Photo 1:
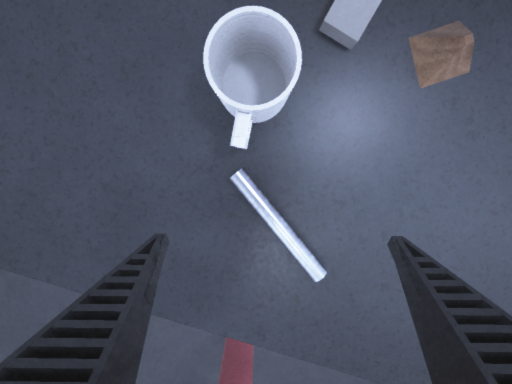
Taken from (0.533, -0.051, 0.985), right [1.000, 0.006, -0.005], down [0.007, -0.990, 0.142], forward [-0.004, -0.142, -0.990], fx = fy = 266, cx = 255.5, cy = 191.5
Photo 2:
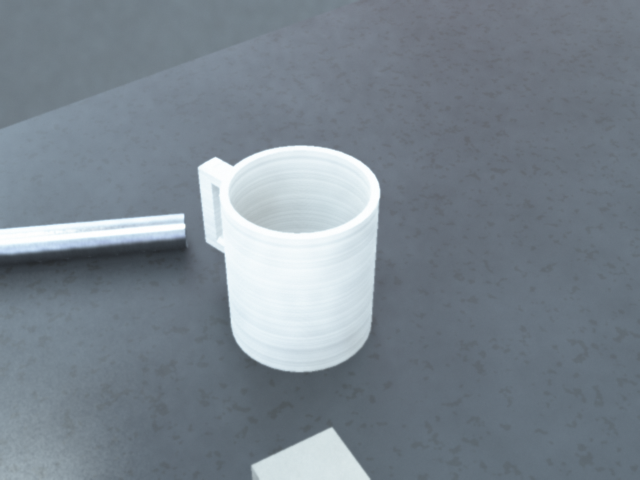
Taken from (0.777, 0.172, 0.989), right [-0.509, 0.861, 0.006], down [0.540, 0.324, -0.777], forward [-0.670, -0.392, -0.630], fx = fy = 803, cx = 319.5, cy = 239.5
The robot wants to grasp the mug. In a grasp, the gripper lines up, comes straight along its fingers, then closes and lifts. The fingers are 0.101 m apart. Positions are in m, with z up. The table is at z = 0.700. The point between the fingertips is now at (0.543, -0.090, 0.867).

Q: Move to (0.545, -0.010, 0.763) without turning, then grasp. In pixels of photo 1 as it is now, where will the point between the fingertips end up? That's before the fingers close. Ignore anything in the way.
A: (272, 101)

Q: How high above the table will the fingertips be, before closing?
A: 0.063 m

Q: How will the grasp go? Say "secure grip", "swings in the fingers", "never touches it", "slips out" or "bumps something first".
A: secure grip

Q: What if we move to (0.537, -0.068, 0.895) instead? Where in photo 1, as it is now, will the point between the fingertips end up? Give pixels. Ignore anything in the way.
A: (267, 202)

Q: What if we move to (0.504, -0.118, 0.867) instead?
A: (195, 295)

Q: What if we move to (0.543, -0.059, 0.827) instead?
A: (274, 166)

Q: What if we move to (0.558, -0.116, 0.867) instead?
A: (310, 291)
